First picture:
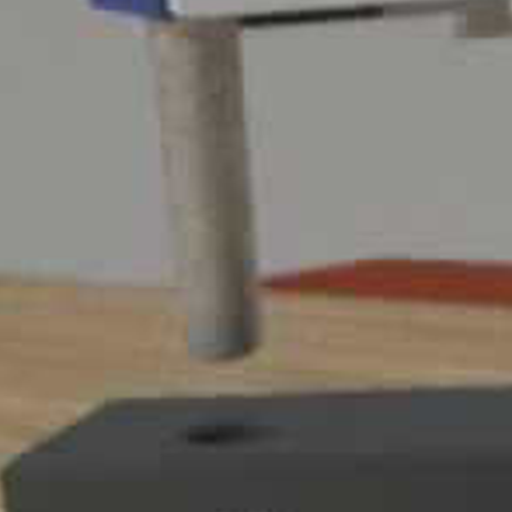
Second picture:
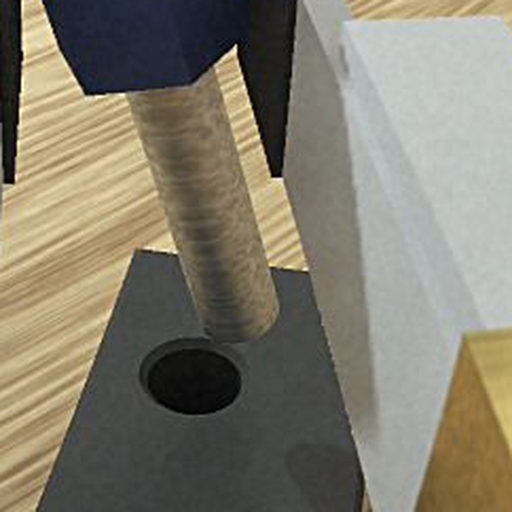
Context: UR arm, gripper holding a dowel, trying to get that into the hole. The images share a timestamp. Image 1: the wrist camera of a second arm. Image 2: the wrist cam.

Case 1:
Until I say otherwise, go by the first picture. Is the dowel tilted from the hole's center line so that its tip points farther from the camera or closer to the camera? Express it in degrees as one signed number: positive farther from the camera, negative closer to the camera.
16
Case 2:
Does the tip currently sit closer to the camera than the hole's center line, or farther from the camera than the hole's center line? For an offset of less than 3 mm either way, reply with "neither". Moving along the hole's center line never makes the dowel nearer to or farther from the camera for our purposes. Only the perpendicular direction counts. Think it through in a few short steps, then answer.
The first picture: tip at (224, 347), hole at (234, 430)
The second picture: tip at (241, 318), hole at (195, 375)
Let g be the gap along the axis, d the offset away from the first picture's camera, and s the offset to the right in the first picture
s ≈ -0.1 mm
In the first picture it looks 12.2 mm out along the axis: 0.98 g + 0.22 d = 12.2
In the second picture it looks 5.9 mm across the axis (right is positive): 0.99 d + 0.17 s = 5.9
Solving: g = 11.1 mm, d = 6.0 mm
So: Farther
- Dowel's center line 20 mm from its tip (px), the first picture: (212, 215)
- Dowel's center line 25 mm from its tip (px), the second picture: (202, 188)
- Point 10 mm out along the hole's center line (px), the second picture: (199, 327)
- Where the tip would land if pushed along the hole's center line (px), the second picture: (234, 372)
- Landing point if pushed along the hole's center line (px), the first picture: (233, 421)
